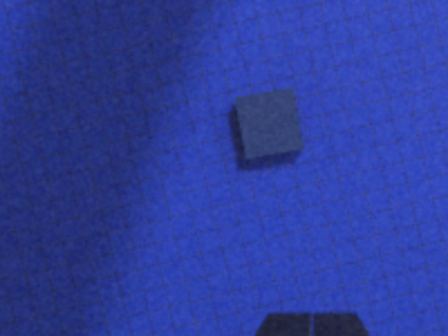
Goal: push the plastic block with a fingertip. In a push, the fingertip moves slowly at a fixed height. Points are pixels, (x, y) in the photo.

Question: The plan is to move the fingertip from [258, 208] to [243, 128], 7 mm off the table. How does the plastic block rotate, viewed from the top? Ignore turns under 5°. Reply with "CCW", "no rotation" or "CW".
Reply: CW
